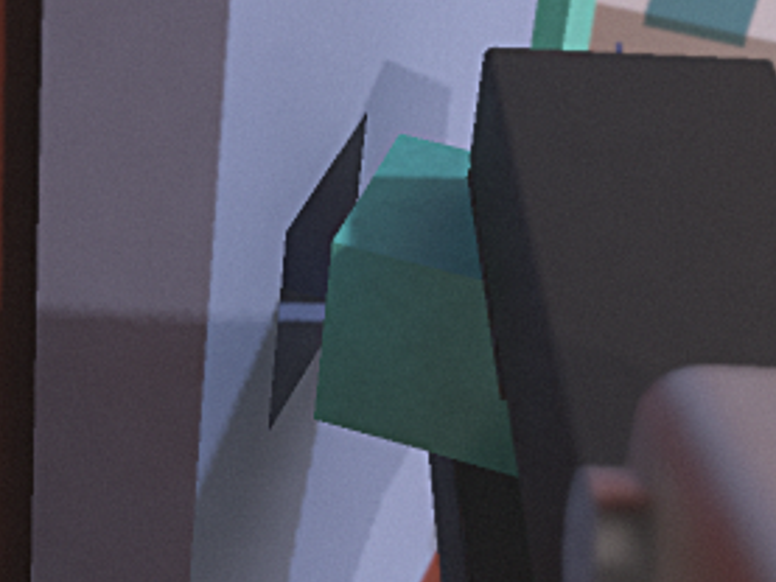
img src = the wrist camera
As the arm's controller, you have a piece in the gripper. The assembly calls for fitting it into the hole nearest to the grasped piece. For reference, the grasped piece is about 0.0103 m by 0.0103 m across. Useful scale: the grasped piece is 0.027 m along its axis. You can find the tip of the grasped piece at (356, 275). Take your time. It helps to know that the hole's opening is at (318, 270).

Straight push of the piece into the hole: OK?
Yes. It's lined up and straight, so guide it straight in.
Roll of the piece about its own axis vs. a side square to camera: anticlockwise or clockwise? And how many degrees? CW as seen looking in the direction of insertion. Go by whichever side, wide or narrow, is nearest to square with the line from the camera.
36 degrees anticlockwise
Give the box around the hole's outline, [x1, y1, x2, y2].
[267, 110, 367, 433]
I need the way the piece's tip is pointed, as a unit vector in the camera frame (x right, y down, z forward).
[-0.92, -0.25, 0.31]
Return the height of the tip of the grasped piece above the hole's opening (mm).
1.9
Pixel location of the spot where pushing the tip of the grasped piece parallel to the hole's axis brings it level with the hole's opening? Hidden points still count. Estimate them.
(318, 265)
